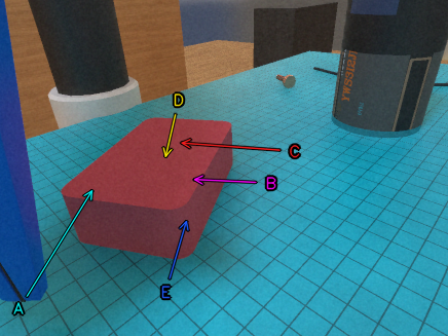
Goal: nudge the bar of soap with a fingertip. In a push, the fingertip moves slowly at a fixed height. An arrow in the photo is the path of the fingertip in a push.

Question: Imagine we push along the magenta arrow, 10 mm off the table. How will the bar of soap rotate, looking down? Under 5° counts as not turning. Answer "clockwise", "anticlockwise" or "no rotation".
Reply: no rotation
